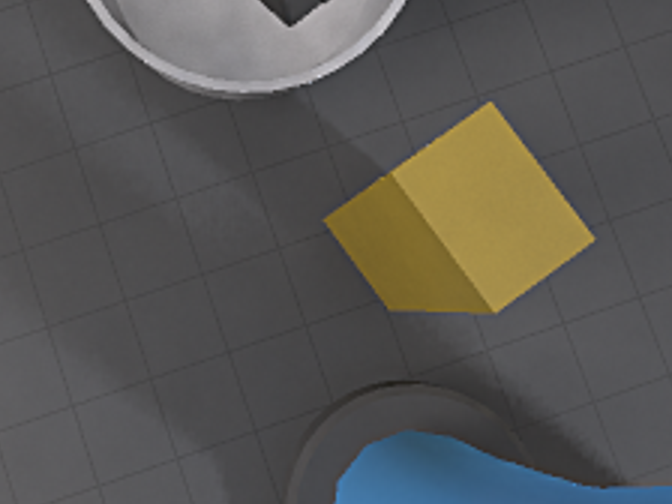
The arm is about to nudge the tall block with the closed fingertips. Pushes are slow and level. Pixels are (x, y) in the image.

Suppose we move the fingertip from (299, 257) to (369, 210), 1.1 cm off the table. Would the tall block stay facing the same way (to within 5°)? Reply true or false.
false
